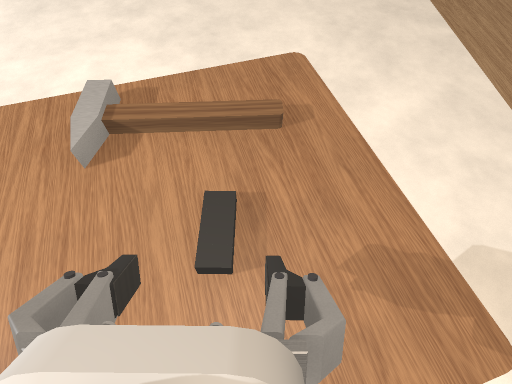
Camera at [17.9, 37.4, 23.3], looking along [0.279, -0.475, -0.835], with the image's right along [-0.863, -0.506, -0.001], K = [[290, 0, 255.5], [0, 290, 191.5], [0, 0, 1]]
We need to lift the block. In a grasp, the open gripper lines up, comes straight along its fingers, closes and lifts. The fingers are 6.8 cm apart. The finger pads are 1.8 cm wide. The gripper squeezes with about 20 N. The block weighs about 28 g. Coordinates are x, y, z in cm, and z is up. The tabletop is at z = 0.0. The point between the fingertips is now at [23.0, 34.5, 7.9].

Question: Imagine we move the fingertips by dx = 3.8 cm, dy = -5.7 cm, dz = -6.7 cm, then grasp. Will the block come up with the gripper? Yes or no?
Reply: Yes

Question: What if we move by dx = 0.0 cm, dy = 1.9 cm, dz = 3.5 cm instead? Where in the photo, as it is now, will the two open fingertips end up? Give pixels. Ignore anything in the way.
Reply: [79, 280] and [244, 281]

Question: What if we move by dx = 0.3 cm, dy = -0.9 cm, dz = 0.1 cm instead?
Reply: [146, 252] and [269, 253]

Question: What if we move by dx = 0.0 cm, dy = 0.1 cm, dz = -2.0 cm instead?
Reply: [149, 281] and [263, 282]

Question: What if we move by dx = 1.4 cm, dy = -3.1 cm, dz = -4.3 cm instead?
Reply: [174, 242] and [267, 243]

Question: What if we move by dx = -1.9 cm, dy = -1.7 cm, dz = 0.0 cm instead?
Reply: [187, 260] and [311, 261]

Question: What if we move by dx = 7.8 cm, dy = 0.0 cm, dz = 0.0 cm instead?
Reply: [44, 206] and [154, 207]

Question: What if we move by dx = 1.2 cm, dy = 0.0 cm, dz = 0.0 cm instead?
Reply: [122, 258] and [246, 259]
